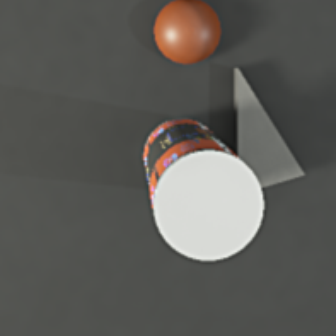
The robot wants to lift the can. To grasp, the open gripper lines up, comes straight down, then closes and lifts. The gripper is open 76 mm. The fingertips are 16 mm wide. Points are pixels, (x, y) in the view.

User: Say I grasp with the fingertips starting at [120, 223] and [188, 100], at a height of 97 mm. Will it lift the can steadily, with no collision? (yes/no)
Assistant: no
